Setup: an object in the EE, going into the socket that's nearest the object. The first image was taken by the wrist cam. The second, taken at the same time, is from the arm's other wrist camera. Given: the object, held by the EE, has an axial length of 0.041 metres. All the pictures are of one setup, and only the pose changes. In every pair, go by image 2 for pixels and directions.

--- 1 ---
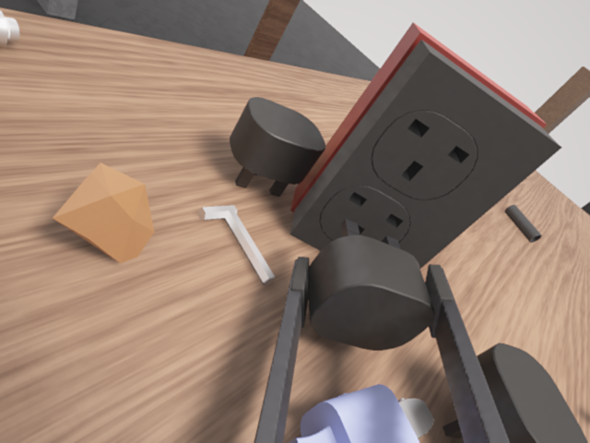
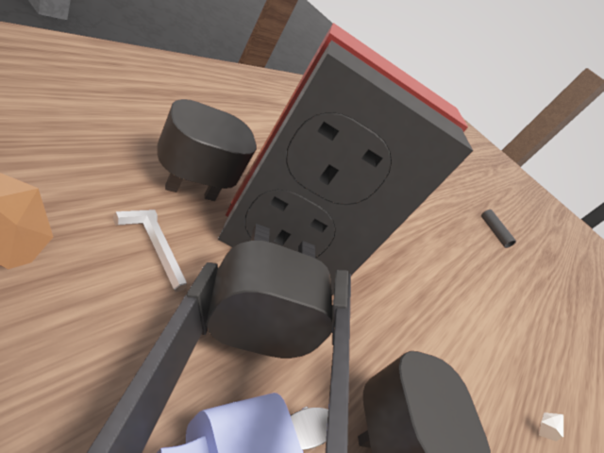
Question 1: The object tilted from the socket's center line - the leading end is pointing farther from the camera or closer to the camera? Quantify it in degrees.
3° closer
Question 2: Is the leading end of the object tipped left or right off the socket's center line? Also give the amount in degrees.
9° left
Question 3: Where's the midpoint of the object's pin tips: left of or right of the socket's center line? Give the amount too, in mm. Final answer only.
3.9 mm left
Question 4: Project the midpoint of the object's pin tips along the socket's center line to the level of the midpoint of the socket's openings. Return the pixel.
[281, 225]

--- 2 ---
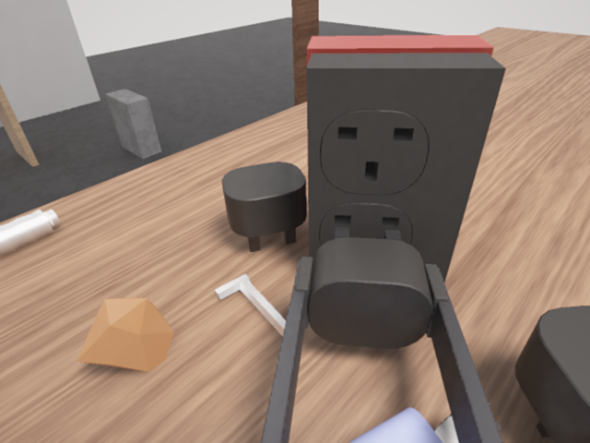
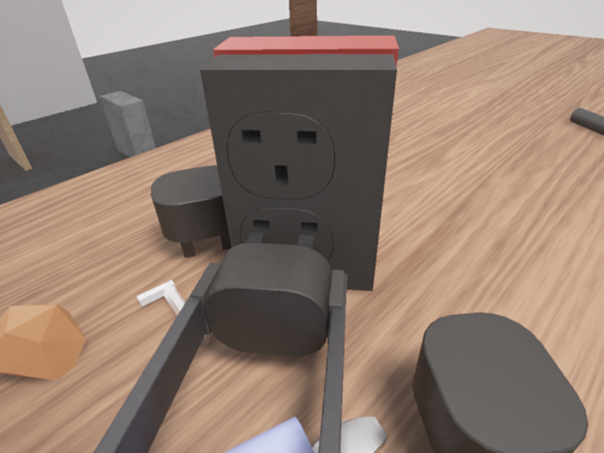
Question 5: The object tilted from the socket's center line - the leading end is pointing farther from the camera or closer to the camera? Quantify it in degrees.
0°
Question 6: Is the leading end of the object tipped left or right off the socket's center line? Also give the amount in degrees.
0°
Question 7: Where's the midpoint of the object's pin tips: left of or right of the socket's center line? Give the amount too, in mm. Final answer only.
0.0 mm
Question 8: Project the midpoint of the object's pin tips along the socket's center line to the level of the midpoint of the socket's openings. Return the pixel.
[286, 242]
